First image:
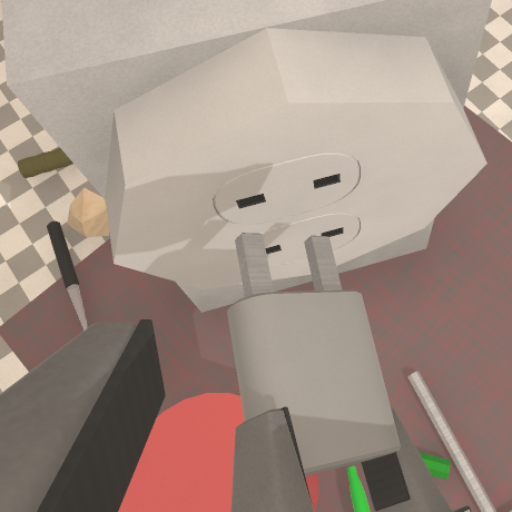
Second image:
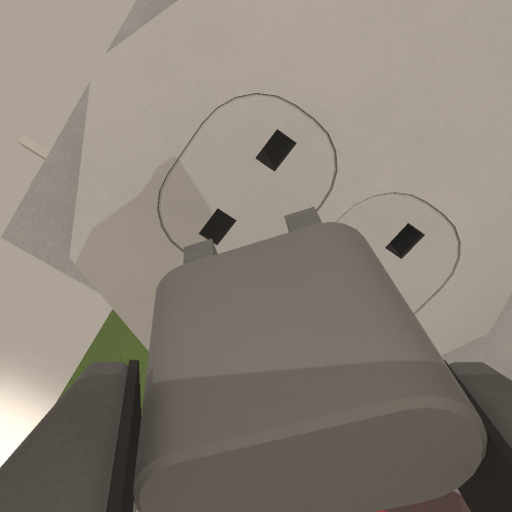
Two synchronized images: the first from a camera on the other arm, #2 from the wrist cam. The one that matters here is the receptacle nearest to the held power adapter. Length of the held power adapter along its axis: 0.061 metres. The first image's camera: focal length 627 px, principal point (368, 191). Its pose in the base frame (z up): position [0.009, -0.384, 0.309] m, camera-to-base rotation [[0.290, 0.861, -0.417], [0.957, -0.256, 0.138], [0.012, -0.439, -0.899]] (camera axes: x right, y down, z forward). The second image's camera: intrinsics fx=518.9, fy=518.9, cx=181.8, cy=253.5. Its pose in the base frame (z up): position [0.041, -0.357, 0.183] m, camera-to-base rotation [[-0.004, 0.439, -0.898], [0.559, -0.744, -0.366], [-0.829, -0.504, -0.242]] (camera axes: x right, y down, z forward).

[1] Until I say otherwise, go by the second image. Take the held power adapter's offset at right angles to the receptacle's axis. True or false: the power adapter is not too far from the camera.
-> False

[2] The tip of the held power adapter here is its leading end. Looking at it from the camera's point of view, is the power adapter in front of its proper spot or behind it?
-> behind

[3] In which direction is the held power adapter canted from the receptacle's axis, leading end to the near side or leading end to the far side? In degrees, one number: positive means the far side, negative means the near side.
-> -2

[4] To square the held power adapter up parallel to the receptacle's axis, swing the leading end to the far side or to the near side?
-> far side

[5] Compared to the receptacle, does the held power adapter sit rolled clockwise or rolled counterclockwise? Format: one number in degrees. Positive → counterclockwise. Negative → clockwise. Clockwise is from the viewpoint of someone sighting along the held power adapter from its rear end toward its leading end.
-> -36

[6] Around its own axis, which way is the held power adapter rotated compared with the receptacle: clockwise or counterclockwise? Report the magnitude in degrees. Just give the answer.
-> 36° clockwise

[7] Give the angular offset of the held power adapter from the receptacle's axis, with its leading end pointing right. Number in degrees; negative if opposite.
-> 2

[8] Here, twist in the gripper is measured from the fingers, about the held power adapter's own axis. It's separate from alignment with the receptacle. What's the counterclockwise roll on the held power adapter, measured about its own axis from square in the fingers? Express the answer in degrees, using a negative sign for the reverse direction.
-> 20

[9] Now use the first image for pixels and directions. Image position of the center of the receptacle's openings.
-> (289, 191)

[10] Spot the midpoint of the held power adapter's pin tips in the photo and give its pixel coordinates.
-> (283, 236)

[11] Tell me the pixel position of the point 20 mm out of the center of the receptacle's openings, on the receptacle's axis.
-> (307, 255)

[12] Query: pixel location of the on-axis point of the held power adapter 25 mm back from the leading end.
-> (301, 323)

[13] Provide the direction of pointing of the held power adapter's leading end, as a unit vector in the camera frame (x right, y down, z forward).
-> [-0.25, -0.88, 0.41]

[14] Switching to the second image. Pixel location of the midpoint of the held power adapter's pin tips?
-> (249, 234)

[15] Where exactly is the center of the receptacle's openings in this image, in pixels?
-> (245, 190)

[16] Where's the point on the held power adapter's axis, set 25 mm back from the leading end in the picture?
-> (264, 299)

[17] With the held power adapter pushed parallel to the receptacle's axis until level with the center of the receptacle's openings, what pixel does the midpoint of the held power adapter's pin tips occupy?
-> (244, 213)

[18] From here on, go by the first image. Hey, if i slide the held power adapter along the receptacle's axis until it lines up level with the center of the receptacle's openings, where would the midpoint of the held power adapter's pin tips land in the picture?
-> (274, 200)

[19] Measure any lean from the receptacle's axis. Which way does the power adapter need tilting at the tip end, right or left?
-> Left

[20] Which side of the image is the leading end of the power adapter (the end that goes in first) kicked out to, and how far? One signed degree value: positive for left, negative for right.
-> -3°
